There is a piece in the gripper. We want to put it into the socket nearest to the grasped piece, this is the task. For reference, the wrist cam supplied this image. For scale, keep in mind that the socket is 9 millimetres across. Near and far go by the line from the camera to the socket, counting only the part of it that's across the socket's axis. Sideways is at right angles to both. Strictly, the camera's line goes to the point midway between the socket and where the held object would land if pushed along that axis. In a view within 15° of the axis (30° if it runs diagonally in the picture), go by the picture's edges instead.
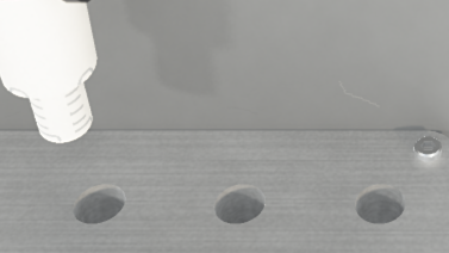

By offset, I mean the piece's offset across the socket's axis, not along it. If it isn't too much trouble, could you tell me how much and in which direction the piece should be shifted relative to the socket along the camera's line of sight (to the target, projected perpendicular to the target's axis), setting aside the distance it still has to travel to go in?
0.6 mm away from the camera

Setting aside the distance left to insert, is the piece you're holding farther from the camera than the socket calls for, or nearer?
Nearer

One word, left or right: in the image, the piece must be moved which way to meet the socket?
right

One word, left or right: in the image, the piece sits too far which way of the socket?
left

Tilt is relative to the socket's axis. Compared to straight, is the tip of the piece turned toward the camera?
No

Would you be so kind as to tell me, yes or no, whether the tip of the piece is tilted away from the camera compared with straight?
Yes
